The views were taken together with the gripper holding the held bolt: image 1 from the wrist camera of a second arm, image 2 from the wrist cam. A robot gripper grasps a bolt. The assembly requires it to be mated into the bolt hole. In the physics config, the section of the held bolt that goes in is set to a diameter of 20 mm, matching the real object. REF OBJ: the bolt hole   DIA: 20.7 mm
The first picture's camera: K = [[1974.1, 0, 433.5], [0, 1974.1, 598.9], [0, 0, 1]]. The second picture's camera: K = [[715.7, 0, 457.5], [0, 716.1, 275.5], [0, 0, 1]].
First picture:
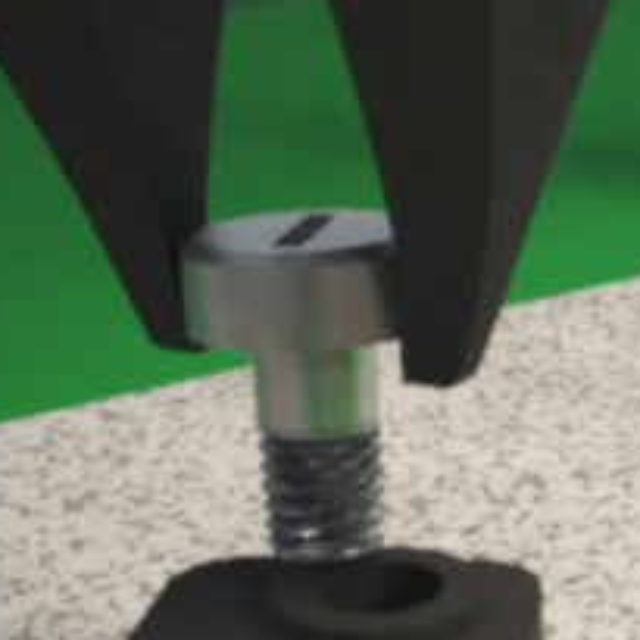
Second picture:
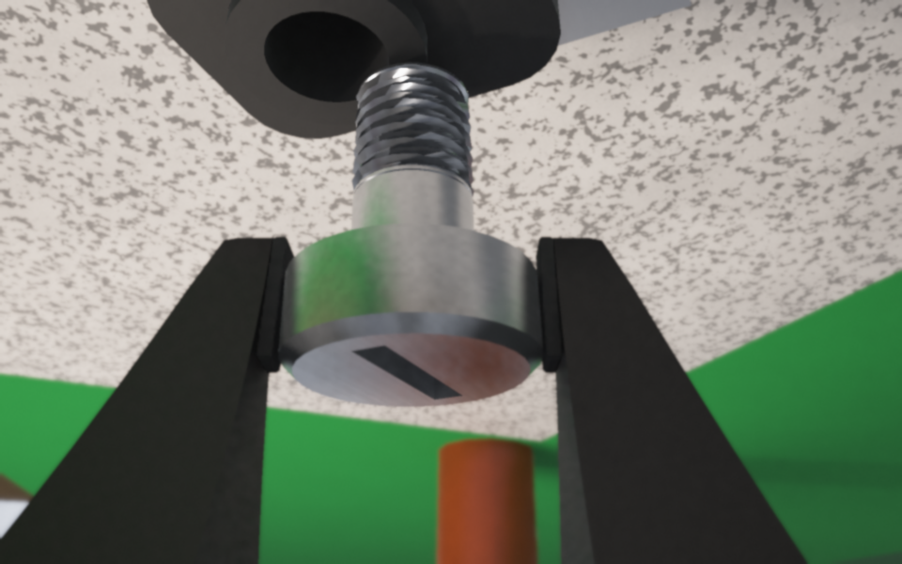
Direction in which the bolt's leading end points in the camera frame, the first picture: [0.05, 0.93, 0.36]

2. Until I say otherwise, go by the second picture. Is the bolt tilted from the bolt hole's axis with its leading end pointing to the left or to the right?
Left
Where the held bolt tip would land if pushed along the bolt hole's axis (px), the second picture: [413, 88]
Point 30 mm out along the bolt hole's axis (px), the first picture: [365, 400]

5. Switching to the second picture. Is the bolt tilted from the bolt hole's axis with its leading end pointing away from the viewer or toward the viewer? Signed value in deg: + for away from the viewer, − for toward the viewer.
-2
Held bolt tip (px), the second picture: [413, 98]
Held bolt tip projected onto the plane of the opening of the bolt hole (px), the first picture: [328, 556]
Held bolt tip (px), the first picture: [327, 543]
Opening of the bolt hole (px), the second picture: [327, 60]
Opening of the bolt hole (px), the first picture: [377, 586]
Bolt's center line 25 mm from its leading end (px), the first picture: [316, 391]
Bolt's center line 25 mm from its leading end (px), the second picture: [413, 223]

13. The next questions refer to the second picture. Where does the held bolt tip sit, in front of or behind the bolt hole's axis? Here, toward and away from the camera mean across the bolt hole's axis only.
Behind
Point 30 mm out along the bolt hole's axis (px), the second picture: [309, 211]
